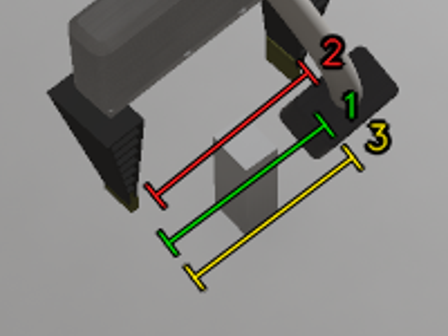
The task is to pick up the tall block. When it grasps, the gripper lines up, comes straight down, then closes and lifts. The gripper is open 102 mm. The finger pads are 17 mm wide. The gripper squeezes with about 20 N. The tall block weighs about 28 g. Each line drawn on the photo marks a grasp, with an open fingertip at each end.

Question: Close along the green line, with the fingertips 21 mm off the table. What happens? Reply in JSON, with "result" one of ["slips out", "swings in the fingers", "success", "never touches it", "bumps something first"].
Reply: {"result": "success"}
